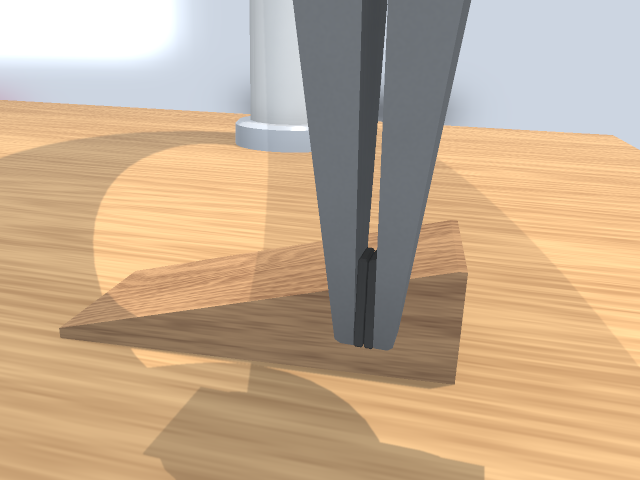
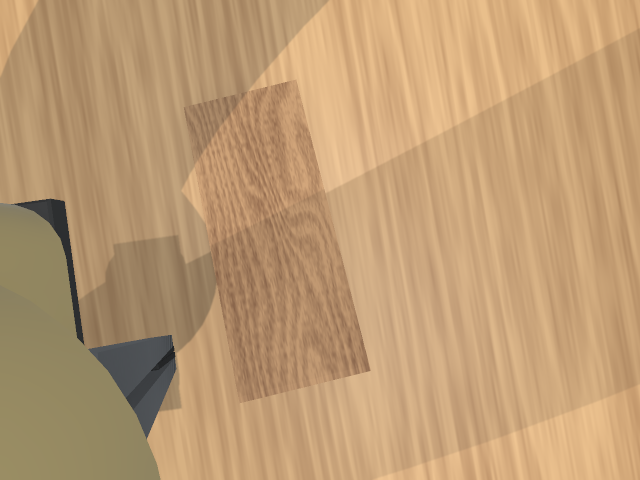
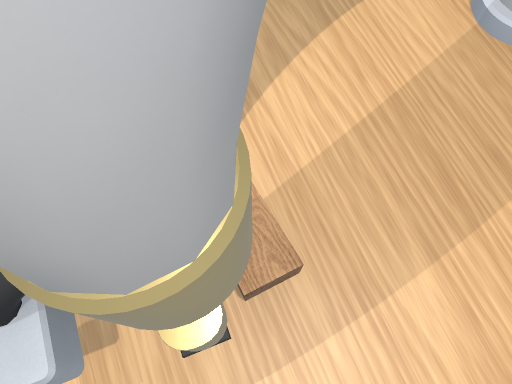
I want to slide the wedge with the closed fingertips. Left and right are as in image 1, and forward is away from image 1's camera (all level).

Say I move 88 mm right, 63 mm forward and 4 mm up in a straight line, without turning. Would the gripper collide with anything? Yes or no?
Yes
